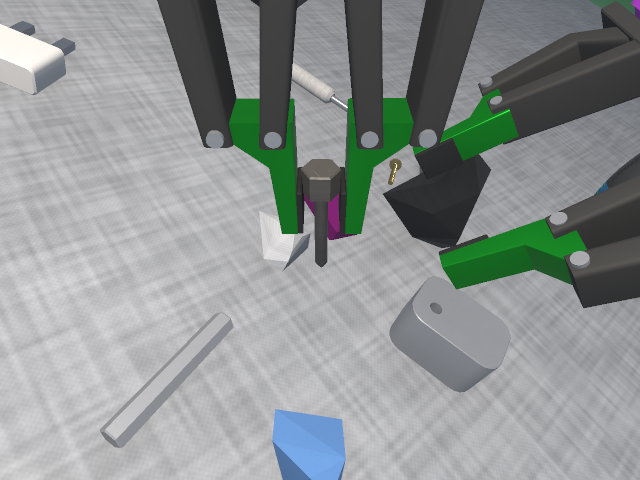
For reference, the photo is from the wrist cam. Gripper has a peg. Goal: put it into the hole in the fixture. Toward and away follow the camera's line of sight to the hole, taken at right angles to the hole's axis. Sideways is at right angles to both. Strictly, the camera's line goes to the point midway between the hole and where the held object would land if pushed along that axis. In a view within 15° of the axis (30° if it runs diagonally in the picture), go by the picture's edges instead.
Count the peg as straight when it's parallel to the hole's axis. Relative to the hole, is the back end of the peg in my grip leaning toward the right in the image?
No
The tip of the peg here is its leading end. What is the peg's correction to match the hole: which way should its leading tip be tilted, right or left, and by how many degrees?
Left, 18 degrees
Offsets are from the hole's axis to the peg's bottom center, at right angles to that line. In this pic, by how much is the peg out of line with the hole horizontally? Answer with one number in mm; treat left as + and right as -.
+44 mm
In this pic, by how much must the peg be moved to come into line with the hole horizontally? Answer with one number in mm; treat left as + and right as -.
-44 mm
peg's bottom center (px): [321, 266]
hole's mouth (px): [436, 308]
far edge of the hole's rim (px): [438, 304]
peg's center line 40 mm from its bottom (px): [320, 176]
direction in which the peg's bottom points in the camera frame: [0.00, 0.73, 0.69]
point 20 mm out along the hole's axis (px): [463, 278]
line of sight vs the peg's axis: 43 deg
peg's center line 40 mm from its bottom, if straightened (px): [361, 188]
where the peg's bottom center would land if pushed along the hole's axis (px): [318, 271]
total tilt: 19 deg
